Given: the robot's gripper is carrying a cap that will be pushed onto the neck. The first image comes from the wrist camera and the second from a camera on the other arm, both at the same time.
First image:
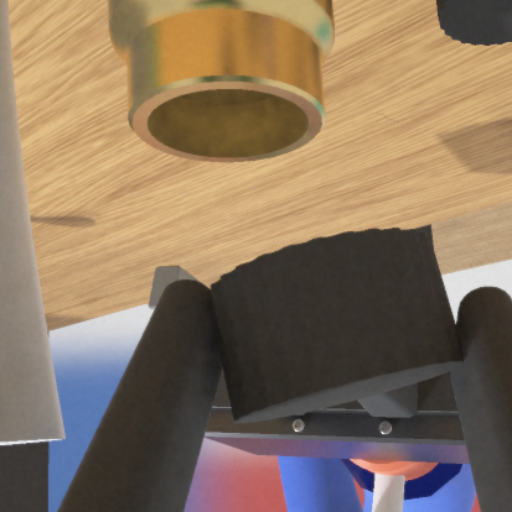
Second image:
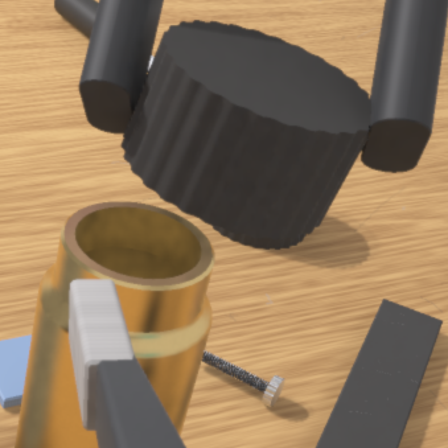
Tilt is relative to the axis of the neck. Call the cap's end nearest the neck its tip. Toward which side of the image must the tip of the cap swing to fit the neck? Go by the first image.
Right

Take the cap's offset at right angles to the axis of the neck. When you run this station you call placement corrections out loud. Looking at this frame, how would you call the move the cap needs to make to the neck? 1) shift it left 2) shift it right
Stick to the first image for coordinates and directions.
1

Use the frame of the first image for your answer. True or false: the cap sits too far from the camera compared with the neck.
True

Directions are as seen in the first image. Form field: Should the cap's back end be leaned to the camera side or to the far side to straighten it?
The back end should be leaned 3° to the far side.

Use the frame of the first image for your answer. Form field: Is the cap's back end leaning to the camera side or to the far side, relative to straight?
The back end leans 3° to the camera side.
